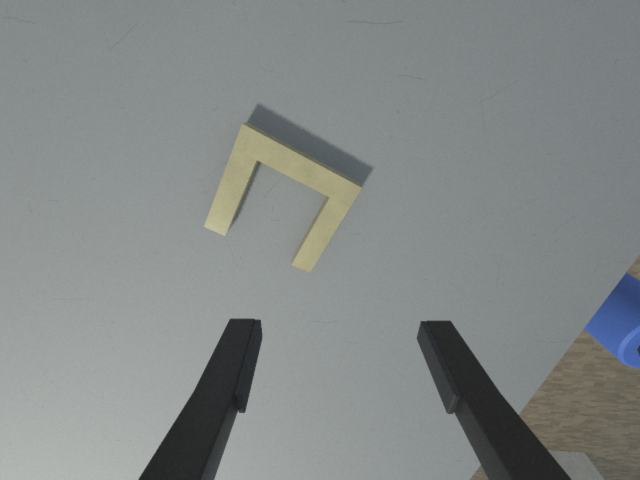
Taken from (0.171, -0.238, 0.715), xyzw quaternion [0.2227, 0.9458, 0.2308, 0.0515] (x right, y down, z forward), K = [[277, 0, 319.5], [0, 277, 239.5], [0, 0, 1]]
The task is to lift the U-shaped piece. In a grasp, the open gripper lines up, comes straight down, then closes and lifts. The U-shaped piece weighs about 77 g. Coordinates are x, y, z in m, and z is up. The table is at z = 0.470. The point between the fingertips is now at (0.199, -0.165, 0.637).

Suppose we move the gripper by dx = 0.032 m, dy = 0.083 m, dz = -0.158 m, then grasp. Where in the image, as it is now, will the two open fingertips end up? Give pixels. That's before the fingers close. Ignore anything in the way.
(306, 277) and (363, 278)

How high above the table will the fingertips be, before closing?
0.009 m

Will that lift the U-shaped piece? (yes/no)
no

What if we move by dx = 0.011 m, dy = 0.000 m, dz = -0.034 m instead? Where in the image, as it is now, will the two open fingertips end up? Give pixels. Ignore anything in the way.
(255, 284) and (375, 285)

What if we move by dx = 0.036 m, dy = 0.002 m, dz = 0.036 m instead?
(136, 467) and (341, 468)

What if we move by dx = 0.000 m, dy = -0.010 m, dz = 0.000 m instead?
(247, 309) and (409, 311)

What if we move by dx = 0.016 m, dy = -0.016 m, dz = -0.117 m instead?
(260, 203) and (340, 204)
